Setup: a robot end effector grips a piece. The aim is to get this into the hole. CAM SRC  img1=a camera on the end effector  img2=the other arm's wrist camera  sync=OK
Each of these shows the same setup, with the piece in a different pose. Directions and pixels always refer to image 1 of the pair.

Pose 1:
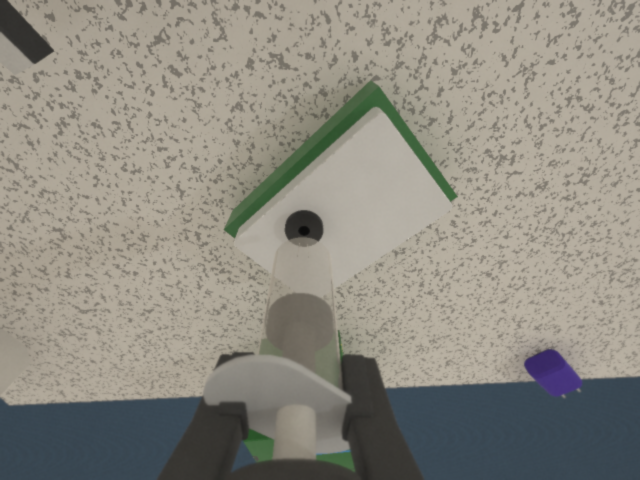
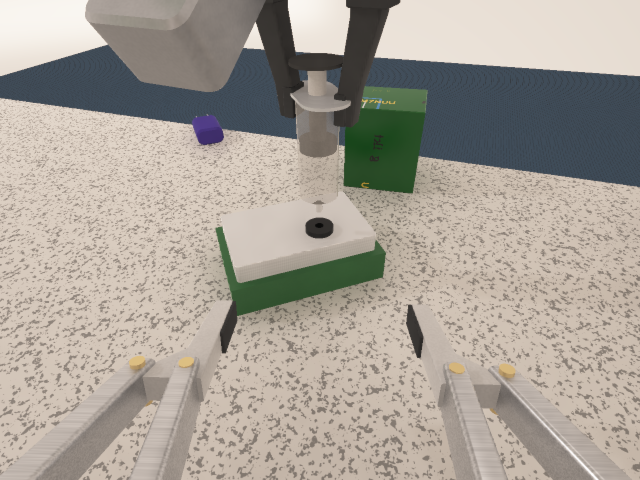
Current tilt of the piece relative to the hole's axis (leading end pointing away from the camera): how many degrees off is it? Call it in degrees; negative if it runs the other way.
0
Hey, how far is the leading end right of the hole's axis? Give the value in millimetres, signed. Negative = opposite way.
0.0
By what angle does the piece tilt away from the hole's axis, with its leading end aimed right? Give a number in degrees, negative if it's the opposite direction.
0
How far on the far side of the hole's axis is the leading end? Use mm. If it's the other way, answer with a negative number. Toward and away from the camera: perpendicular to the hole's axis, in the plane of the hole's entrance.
0.0
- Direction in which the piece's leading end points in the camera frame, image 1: [-0.02, -0.55, 0.83]

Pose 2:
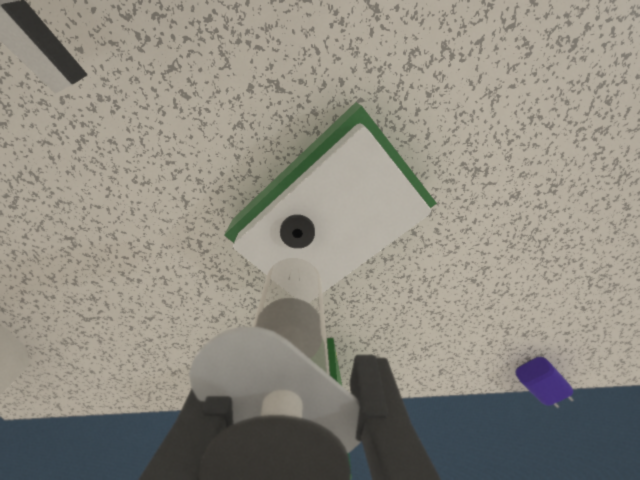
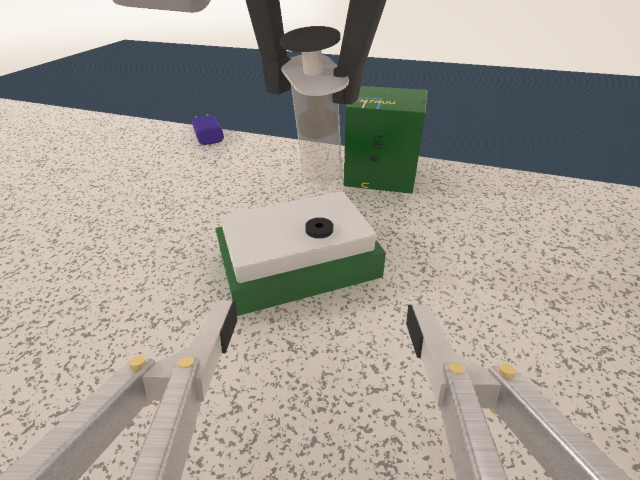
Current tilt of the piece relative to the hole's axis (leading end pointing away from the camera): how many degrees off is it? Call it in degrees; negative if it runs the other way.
9
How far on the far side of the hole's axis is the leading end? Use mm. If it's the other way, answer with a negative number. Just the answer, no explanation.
6.5
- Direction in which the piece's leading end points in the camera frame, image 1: [-0.04, -0.34, 0.94]
